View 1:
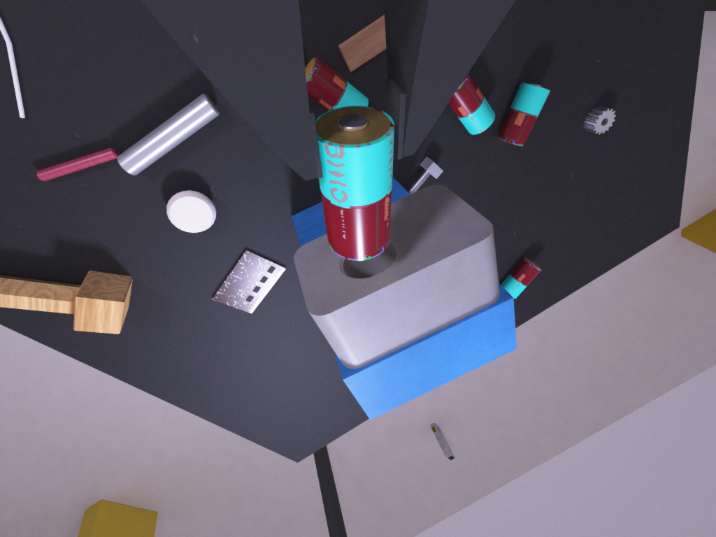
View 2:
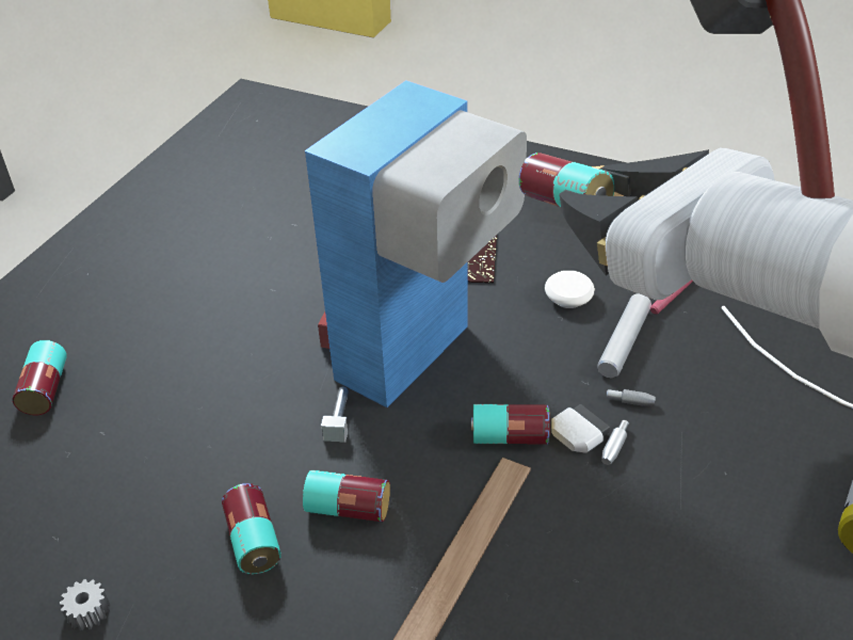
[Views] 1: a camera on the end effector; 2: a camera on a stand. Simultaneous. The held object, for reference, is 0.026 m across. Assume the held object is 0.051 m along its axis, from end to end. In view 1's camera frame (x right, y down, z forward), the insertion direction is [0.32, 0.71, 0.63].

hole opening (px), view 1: (368, 256)
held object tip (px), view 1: (358, 238)
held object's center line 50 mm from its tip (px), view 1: (352, 124)
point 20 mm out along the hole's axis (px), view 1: (355, 225)
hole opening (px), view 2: (493, 190)
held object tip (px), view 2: (534, 174)
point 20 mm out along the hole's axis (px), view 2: (521, 201)
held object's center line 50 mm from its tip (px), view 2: (599, 194)
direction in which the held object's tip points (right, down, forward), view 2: [-0.64, -0.32, 0.70]
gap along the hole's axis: 26.2 mm
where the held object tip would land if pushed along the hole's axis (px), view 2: (496, 161)
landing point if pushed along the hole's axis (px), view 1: (376, 280)
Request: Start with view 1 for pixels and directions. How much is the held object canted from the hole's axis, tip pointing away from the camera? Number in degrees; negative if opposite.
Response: 12
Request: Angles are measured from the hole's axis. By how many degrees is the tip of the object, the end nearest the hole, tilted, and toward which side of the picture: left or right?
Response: 14° to the left
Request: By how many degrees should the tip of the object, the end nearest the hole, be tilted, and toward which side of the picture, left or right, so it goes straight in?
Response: 14° to the right
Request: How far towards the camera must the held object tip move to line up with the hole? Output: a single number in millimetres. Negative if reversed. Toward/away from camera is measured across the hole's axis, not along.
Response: -19.7
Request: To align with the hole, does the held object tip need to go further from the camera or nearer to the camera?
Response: further
